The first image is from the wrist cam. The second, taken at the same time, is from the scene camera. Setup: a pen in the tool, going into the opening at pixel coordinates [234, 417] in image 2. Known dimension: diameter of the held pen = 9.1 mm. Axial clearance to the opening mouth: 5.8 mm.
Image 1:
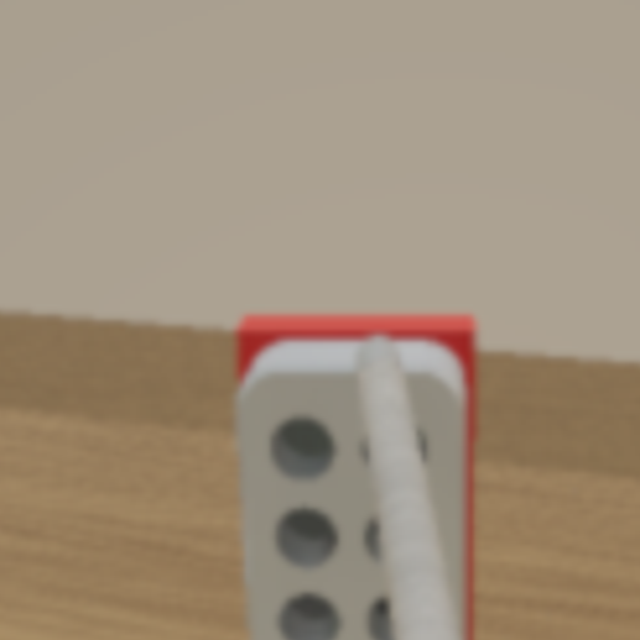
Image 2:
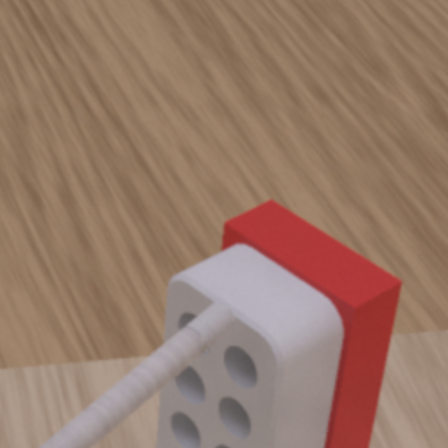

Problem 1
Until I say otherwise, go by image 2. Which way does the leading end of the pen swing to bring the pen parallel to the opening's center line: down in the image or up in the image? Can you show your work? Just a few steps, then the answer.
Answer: Leading end at [225, 314]
50 mm back along its center line: [105, 414]
If it were straight, that would be at [91, 385]
The difference has a component of 31.5 px down in the image
At about 3.71 px/mm, that's 31.5 / 3.71 = 8.5 mm
Its tail end leans asin(8.5 / 50) = 10° that way, so its leading end points up in the image
Answer: Down

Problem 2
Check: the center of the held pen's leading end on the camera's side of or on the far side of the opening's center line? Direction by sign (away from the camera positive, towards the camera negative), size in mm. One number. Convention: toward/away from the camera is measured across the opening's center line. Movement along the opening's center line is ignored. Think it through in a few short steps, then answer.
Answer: Image 2: leading end at [225, 314], opening at [234, 417]
Image 1: leading end at [377, 356], opening at [395, 538]
Let g be the gap along the axis, d the offset away from image 2's camera, and s the offset downward in image 2
s ≈ -28.1 mm
In image 2 it looks -12.7 mm out along the axis: 0.83 g + 0.56 d + 0.02 s = -12.7
In image 1 it looks -36.6 mm out along the axis: 0.31 g + 0.79 d + 0.52 s = -36.6
Solving: g = 5.7 mm, d = -30.1 mm
Answer: -30.1

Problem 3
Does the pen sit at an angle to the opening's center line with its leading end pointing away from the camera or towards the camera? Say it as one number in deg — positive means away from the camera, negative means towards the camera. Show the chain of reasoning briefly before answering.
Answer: If it were straight, the pen would be seen about 54° from end-on
It's seen about 58° from end-on
Its tail end leans 58 - 54 = 4° away from the camera, so its leading end points towards the camera
Answer: -4

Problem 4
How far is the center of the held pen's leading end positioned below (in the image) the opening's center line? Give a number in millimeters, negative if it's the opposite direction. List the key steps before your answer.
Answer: Leading end at [225, 314], opening at [234, 417]
Gap along the axis ≈ 5.8 mm
Pushed straight in, it lands at [239, 306]
Its miss has a component of 94.5 px up in the image
Scale that way ≈ 3.37 px/mm
Offset = 94.5 / 3.37 = 28.0 mm
Answer: -28.0

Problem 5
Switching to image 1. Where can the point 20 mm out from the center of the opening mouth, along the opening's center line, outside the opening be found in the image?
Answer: [393, 568]

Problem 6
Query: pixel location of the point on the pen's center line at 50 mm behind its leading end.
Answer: [394, 455]

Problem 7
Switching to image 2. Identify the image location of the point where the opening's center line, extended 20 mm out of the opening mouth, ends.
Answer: [186, 445]

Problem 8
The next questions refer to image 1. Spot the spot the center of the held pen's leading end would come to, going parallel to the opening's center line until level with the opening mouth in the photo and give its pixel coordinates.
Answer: [378, 351]

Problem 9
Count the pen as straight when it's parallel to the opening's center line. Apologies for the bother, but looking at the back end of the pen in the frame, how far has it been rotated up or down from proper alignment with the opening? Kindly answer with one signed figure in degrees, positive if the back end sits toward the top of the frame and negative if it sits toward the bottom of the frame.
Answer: -9°

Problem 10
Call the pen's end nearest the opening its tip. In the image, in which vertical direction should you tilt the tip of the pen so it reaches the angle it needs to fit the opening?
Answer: Down

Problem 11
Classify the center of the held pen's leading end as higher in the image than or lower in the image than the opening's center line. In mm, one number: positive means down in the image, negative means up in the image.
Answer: -41.0
